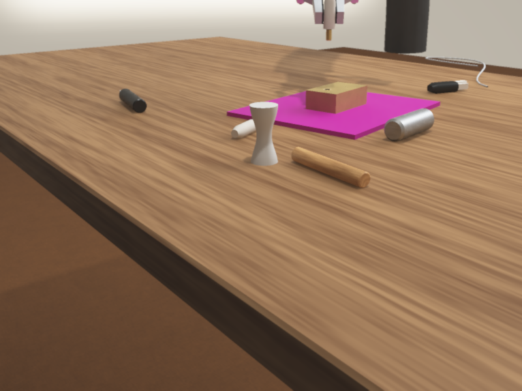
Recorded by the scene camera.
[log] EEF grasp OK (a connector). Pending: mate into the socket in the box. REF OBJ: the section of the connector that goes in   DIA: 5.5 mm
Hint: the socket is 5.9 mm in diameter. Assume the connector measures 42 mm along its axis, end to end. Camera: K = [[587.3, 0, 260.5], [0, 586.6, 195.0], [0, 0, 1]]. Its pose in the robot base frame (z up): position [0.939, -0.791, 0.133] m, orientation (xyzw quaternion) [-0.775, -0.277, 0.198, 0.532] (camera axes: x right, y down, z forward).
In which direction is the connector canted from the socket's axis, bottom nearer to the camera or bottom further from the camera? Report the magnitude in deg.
Can't tell exactly from this view: probably between 22° nearer and 14° further. A closer look or another angle would help.
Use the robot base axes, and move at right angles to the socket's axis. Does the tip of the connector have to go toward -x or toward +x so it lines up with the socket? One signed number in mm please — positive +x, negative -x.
-0.1
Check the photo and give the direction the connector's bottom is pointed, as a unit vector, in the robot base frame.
[0.00, 0.00, -1.00]
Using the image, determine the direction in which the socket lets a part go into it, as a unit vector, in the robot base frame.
[0.00, 0.00, -1.00]
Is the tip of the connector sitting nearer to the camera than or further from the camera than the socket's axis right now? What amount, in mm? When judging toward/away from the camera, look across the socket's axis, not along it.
Can't tell exactly from this view: somewhere between 9.0 mm nearer and 13.0 mm further. I'd look again from closer, or from another side.
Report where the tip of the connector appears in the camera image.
(328,40)
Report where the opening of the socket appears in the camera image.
(327,89)
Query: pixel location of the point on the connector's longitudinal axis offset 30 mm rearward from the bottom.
(329,7)
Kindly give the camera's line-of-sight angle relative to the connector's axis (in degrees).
84°
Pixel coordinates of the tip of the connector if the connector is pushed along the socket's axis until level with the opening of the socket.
(327,89)
